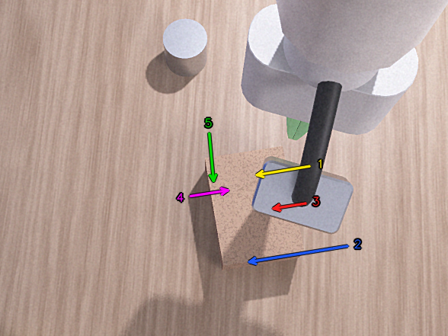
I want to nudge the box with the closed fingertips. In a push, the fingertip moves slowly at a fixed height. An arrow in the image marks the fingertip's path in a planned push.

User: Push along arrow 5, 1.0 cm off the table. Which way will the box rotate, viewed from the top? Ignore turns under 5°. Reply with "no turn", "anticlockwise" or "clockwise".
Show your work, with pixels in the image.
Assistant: The push goes from (209, 133) to (213, 180).
In the image, it goes mostly down.
The center of mass is at (251, 208).
The push's line passes left of the center of mass.
Pushing down, left of the center of mass, turns it counterclockwise.
Answer: anticlockwise
